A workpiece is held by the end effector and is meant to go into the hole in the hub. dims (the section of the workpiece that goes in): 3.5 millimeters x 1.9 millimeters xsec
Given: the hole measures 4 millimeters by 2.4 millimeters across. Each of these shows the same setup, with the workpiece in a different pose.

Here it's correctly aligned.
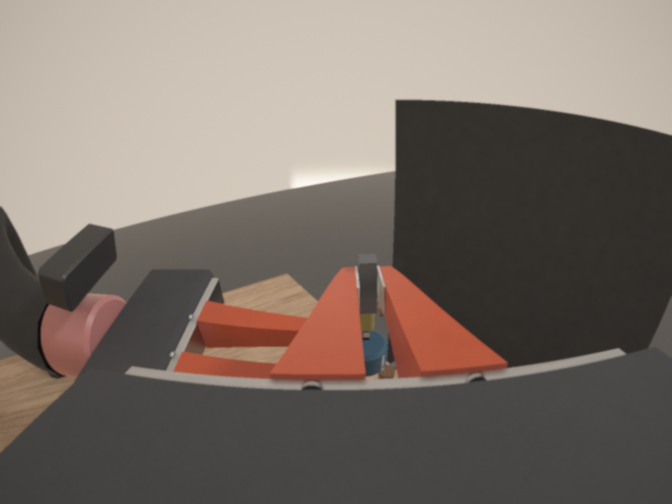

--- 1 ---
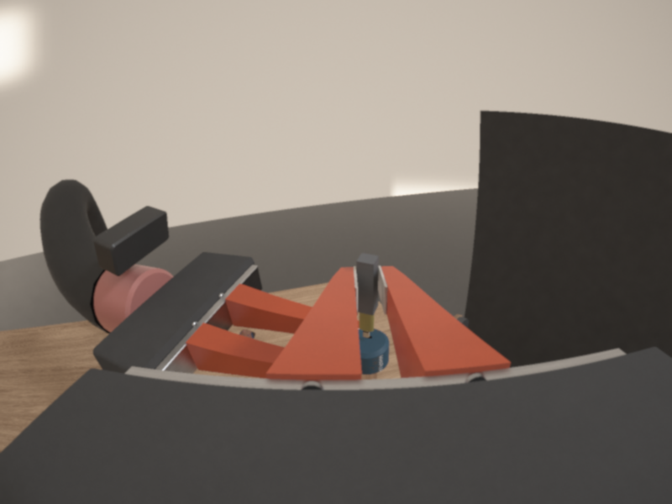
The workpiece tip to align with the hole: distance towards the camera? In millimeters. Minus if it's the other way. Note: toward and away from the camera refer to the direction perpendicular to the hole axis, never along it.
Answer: -2
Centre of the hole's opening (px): [368, 337]
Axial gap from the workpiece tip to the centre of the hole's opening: 2 mm

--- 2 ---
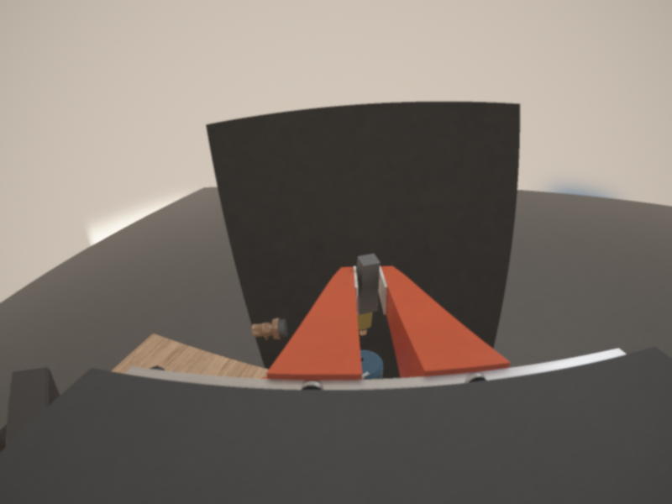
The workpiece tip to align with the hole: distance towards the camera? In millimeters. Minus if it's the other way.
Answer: -2
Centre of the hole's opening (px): [360, 360]
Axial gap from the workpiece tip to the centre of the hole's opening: 26 mm

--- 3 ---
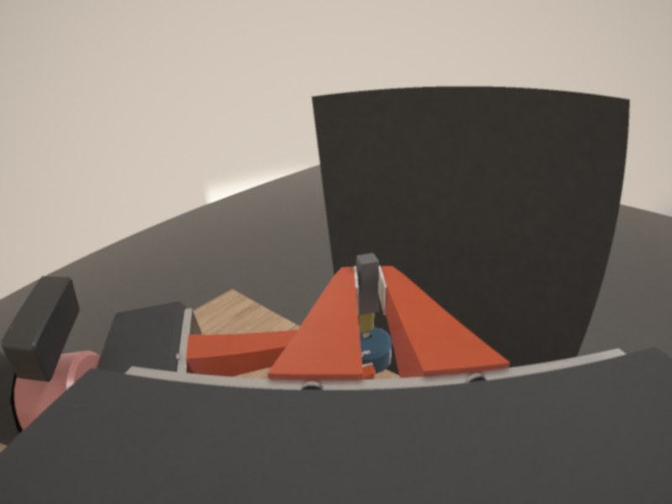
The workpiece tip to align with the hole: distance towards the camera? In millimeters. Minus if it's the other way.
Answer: 0
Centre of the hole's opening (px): [368, 336]
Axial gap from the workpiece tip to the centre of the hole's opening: 0 mm

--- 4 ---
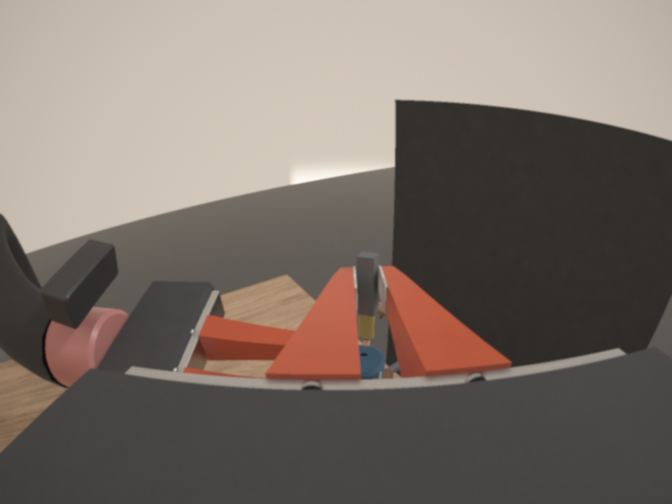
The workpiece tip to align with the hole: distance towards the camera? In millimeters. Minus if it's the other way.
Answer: -6
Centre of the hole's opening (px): [363, 354]
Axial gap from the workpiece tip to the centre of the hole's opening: 15 mm

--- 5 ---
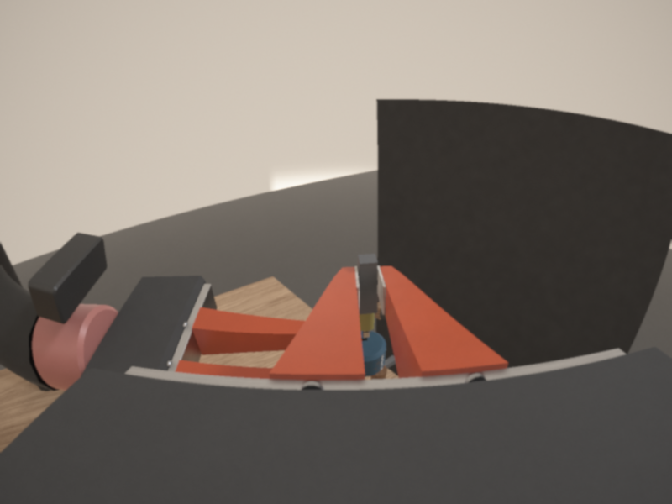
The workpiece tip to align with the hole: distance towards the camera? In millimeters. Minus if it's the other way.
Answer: 0
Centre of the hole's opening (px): [364, 339]
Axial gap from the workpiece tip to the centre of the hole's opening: 3 mm

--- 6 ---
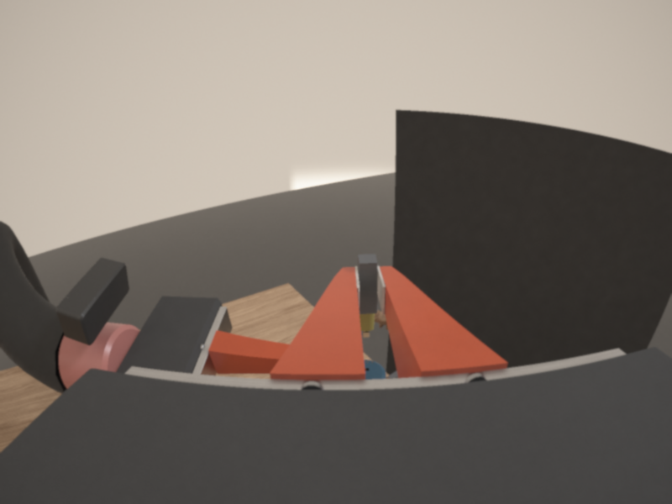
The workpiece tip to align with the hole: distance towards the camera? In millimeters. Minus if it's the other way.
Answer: +1
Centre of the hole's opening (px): [366, 369]
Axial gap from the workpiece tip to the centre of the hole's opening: 29 mm

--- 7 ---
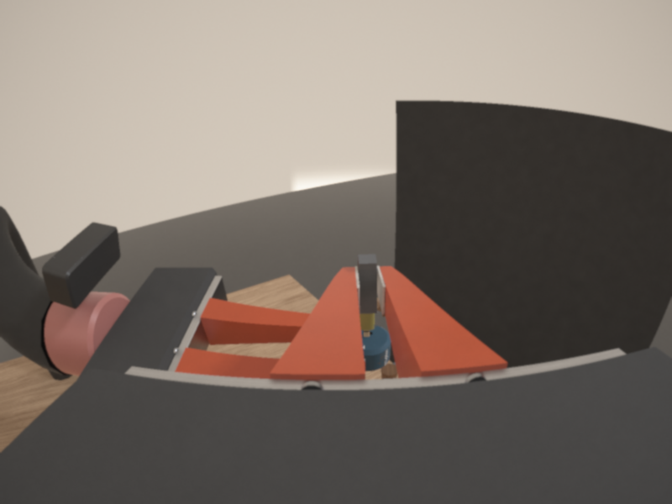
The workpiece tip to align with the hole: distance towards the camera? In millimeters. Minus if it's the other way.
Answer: -2
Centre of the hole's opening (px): [369, 333]
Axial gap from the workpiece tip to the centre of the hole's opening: 0 mm
